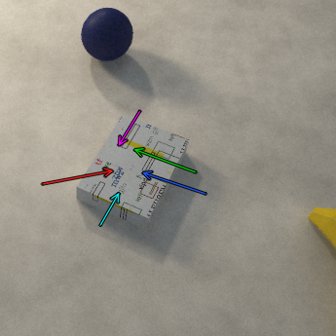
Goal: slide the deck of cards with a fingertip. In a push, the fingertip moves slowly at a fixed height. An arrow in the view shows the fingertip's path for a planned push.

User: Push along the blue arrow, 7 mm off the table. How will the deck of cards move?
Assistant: It slides along with almost no turn.
